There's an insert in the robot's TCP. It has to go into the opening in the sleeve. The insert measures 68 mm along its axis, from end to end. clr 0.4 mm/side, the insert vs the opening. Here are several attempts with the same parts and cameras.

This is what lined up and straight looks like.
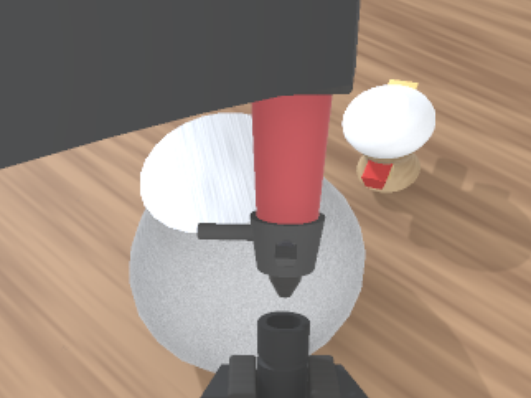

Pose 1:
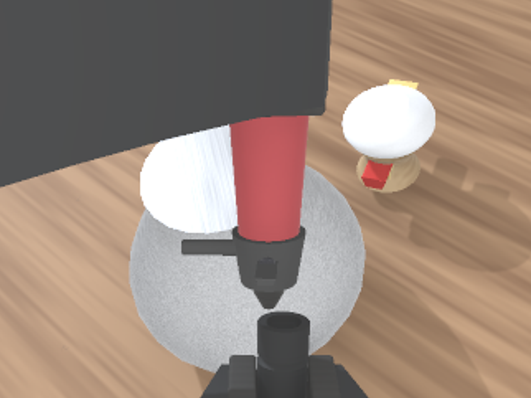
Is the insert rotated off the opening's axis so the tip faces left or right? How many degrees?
right, 1.2°
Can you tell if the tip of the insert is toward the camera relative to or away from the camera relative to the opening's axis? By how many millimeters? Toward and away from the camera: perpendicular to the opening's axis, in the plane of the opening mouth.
away, 2 mm
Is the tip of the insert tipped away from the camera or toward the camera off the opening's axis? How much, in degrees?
away, 3.2°
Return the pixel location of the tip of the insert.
(268, 306)
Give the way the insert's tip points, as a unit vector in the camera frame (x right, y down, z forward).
[0.01, 0.90, 0.44]

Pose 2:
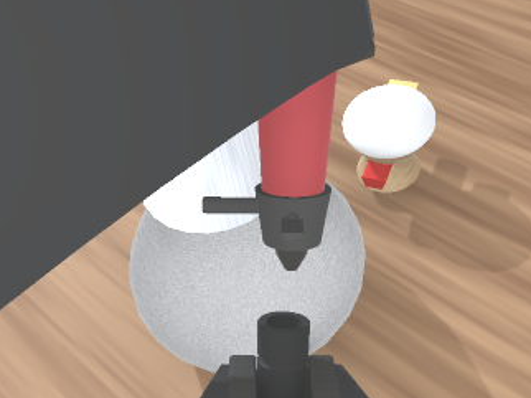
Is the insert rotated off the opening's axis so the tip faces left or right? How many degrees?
right, 0.7°
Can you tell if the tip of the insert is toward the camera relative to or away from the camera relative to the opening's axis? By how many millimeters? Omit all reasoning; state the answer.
away, 1 mm
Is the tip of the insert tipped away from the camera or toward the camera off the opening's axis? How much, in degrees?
away, 3.1°
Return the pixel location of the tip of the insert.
(291, 268)
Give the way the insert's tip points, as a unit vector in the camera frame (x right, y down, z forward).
[0.01, 0.90, 0.44]

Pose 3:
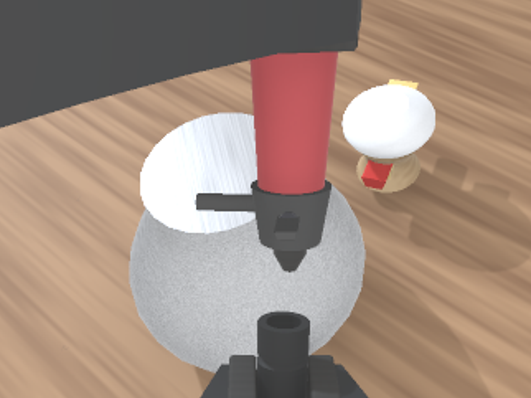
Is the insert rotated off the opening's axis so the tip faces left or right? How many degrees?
right, 0.9°
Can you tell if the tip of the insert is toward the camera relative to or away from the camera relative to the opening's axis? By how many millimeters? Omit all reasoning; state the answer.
toward, 4 mm
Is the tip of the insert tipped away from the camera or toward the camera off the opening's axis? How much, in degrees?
away, 3.2°
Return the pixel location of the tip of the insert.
(289, 269)
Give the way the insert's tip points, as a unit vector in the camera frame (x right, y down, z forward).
[0.01, 0.90, 0.44]

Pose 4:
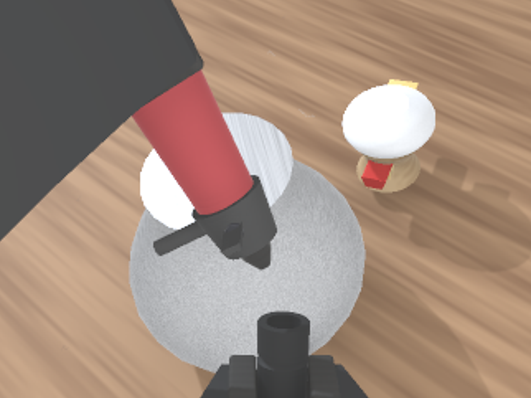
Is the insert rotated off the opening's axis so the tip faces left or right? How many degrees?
right, 27.8°
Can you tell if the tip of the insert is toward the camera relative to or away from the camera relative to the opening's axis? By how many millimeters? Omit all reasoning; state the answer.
away, 1 mm
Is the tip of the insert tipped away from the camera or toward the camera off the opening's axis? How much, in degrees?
away, 9.1°
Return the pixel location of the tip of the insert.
(264, 265)
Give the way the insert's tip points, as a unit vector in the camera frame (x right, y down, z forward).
[0.46, 0.76, 0.45]

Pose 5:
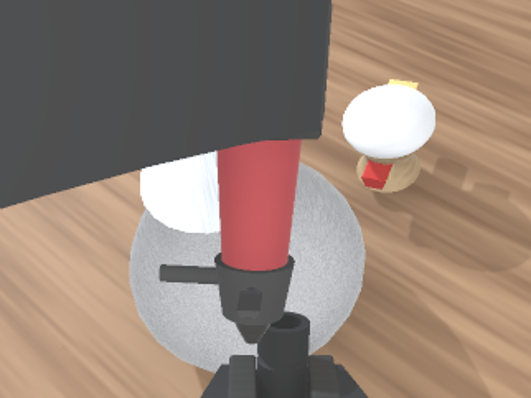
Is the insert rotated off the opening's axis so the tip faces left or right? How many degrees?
left, 1.2°
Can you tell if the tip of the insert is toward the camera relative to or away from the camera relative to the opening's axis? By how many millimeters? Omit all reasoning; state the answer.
toward, 9 mm
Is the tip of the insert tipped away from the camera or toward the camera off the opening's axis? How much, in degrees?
away, 0.1°
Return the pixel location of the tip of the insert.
(251, 341)
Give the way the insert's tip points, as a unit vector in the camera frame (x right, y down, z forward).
[-0.03, 0.92, 0.39]

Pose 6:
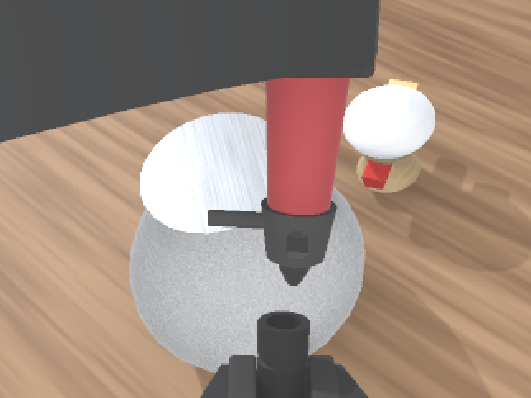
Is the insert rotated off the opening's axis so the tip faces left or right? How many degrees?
left, 1.6°
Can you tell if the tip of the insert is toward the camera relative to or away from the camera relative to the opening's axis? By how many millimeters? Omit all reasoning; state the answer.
away, 1 mm
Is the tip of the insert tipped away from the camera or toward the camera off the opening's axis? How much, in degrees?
away, 4.1°
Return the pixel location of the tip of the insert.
(293, 283)
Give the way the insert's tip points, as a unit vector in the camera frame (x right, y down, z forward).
[-0.03, 0.89, 0.46]

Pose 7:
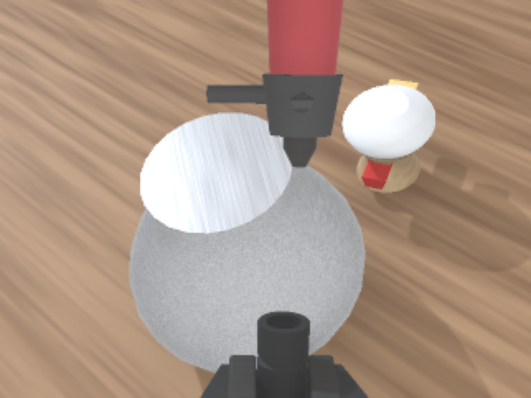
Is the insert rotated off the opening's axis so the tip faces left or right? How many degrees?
right, 0.2°
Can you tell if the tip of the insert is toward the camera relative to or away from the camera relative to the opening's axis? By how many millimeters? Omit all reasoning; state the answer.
away, 2 mm
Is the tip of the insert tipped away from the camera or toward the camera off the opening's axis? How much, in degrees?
toward, 2.0°
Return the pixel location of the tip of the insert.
(299, 166)
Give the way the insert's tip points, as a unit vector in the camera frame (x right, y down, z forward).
[-0.01, 0.93, 0.36]
